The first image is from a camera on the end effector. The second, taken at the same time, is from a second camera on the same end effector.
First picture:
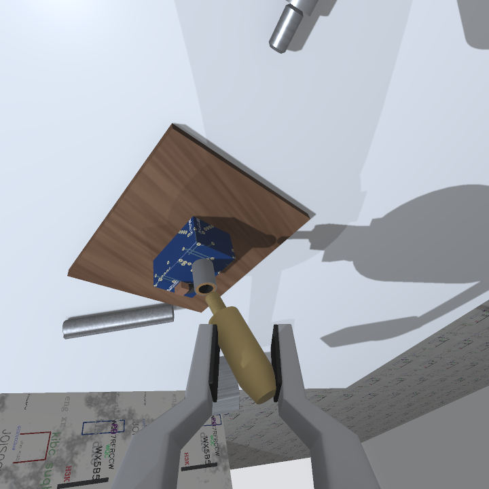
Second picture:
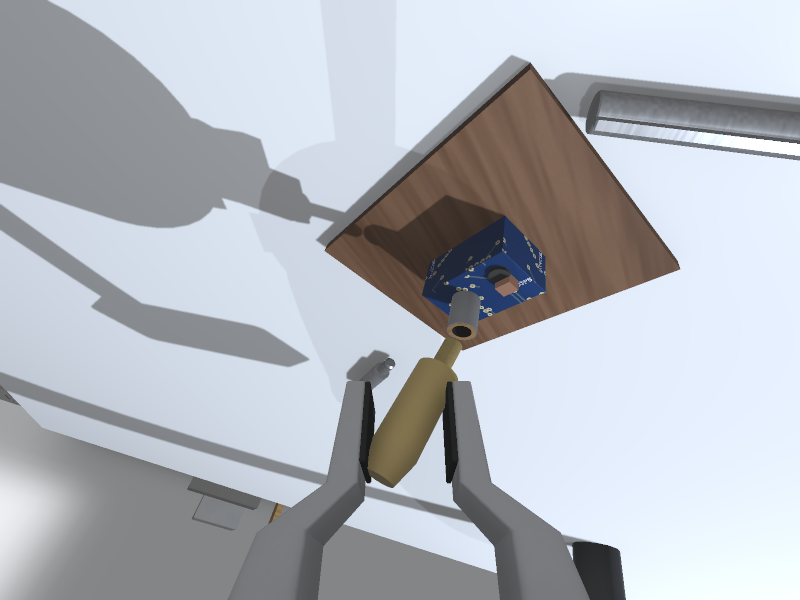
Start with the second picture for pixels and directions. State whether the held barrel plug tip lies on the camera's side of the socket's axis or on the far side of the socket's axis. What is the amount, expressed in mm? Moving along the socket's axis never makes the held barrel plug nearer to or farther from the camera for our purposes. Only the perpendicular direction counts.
far side, 0.5 mm

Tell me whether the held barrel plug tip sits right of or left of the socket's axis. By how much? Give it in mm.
left, 1.6 mm

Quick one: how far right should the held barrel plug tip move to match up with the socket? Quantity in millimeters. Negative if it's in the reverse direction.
+1.6
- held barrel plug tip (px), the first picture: (211, 295)
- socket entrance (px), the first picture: (205, 289)
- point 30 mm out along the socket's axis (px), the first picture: (216, 363)
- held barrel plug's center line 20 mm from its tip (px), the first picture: (234, 338)
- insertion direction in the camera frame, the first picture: [-0.20, -0.71, 0.67]
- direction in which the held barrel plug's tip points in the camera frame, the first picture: [-0.48, -0.64, 0.60]
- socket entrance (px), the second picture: (461, 331)
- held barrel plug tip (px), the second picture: (454, 341)
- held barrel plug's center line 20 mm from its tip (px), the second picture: (422, 399)
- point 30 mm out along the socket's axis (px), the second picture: (447, 431)
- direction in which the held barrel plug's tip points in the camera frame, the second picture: [0.48, -0.68, 0.55]
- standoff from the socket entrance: 3.6 mm
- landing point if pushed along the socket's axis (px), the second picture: (456, 331)
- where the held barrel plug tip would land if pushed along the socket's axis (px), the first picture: (209, 287)

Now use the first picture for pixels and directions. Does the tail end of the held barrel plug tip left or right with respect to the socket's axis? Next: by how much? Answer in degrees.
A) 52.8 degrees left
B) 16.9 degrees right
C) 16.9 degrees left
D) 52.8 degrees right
B

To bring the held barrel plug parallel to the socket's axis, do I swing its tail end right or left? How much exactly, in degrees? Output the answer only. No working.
left, 16.9 degrees

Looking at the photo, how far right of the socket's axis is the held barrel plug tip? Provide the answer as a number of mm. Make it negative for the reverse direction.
+1.6

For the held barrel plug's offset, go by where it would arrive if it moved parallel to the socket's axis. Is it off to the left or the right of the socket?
right
